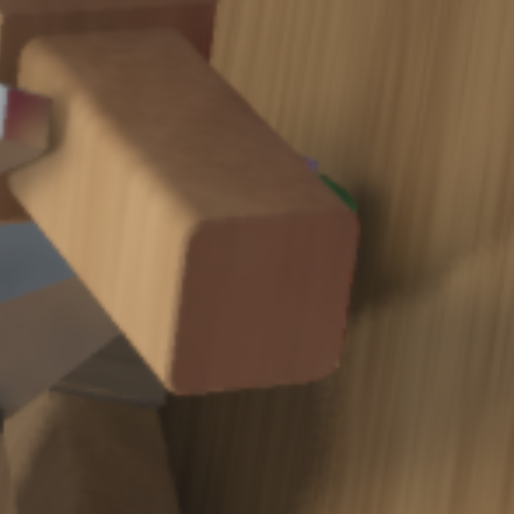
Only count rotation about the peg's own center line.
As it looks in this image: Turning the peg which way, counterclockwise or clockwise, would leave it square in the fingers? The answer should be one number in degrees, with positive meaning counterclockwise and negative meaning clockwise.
-16.8
